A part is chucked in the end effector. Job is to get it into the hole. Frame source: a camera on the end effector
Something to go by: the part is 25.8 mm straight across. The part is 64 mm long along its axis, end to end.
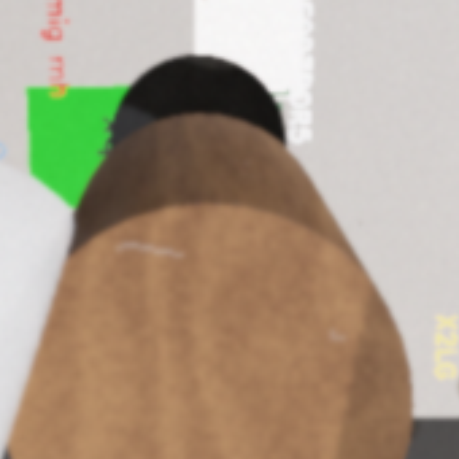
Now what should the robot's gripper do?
It's lined up and straight, so push it straight in.
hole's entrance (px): [198, 144]
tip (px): [199, 242]
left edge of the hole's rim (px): [108, 144]
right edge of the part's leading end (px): [326, 241]
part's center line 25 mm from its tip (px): [202, 289]
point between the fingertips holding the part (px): [188, 391]

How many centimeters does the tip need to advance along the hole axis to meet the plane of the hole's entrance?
Unclear when looking along the axis: roughly 8 to 10.6 cm. A look from the side would settle it.
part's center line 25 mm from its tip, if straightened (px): [201, 292]
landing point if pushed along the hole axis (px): [196, 146]
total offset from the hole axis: 0.0 cm
